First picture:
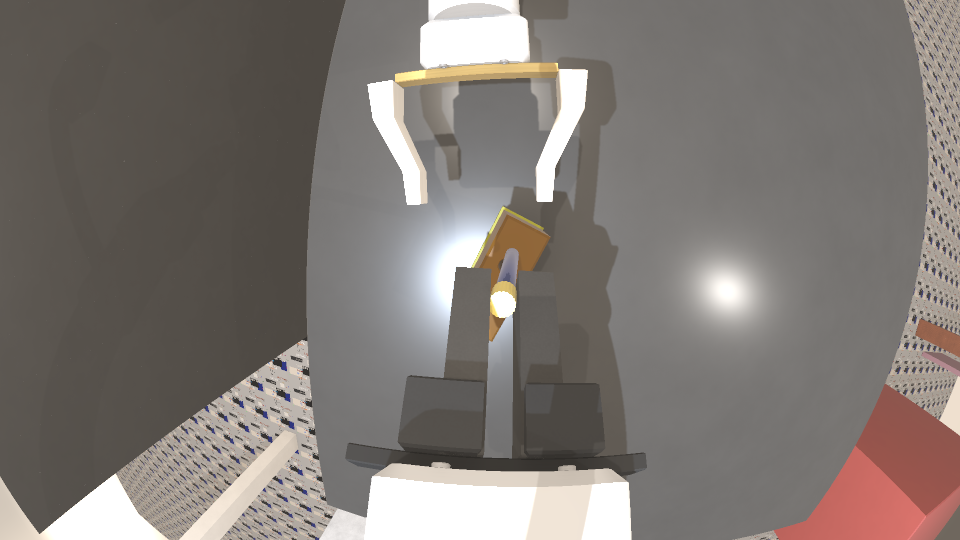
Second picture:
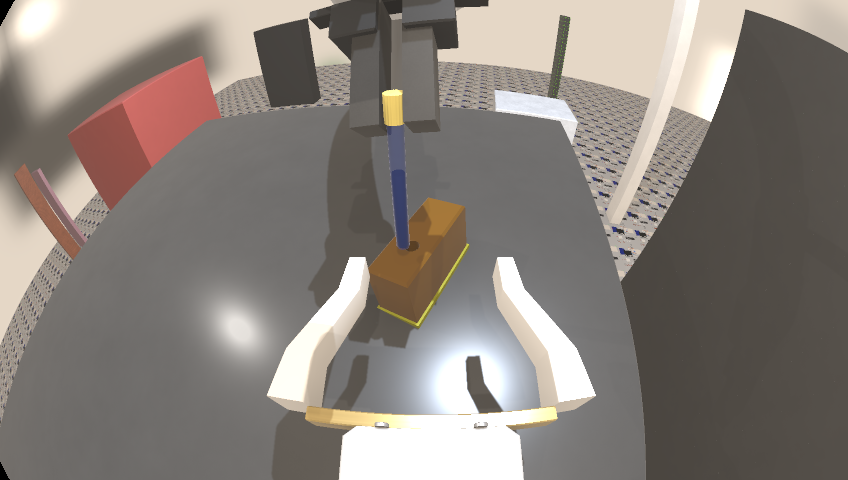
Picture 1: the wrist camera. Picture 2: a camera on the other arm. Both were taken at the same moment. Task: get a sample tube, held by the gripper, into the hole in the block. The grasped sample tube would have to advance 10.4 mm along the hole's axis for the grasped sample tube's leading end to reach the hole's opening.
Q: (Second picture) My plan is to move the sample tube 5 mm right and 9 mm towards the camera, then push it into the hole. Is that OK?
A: Not yet. That move goes the wrong way. Tilt the sample tube's rear end 6° left, pivoting on its tip. Move the sample tube 5 mm right and 9 mm away from the camera. Then push it straight in.
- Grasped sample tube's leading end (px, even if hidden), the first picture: [512, 254]
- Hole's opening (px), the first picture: [506, 266]
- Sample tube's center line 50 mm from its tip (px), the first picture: [508, 273]
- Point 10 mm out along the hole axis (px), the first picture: [507, 269]
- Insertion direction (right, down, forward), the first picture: [0.01, -0.24, 0.97]
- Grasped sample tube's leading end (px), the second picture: [403, 245]
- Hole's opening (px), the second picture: [411, 245]
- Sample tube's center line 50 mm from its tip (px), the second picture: [398, 177]
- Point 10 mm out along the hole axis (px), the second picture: [409, 234]
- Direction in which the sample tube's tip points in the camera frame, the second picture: [-0.01, 0.71, 0.70]
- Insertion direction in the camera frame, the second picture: [0.10, 0.71, 0.70]
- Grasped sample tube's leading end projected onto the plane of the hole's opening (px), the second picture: [405, 256]
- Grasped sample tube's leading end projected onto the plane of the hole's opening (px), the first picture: [511, 251]
